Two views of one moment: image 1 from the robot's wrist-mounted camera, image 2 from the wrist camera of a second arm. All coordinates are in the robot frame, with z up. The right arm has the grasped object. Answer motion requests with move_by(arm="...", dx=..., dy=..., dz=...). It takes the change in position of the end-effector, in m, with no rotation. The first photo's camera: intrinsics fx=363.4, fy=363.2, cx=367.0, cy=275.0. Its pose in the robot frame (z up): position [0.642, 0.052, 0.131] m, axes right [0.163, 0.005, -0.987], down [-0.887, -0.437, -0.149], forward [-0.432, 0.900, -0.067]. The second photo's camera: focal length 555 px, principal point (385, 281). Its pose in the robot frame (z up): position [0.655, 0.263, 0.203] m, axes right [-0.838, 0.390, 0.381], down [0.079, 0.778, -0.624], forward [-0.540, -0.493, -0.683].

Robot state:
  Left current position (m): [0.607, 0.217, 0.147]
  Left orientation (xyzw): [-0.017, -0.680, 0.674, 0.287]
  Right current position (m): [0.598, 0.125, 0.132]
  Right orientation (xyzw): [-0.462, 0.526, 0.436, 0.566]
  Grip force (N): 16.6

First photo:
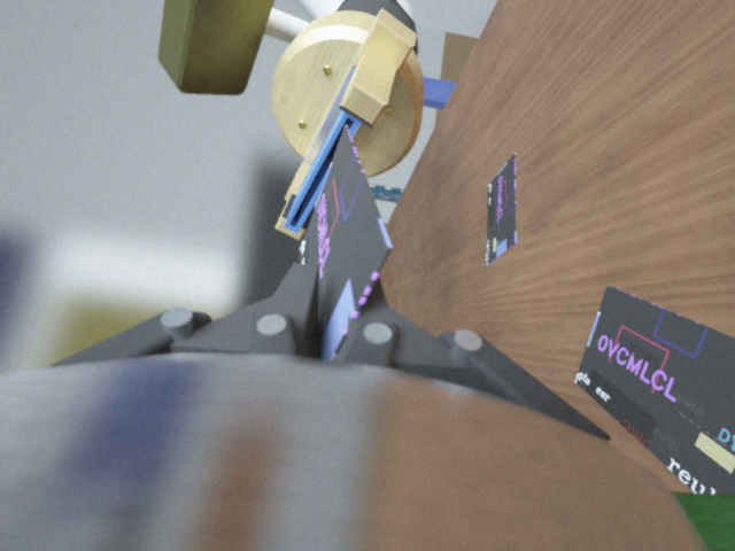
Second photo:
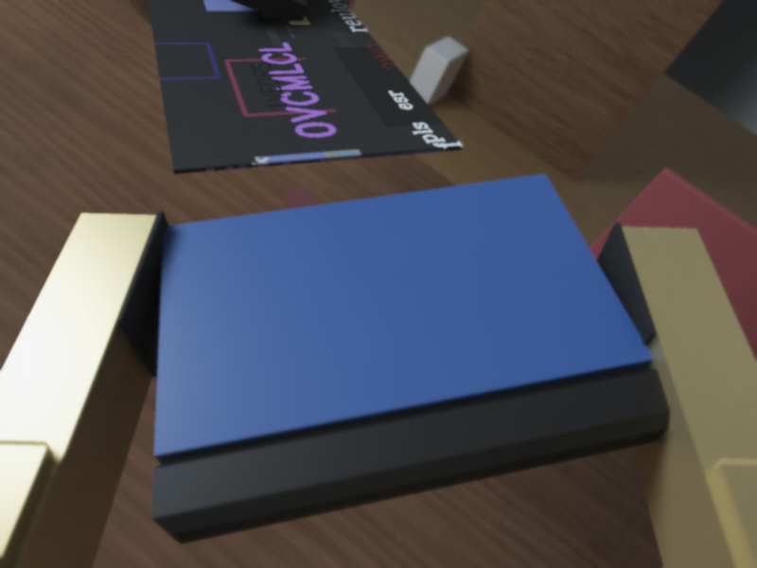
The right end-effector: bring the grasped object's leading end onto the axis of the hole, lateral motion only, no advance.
move_by(arm="right", dx=-0.002, dy=0.000, dz=0.003)
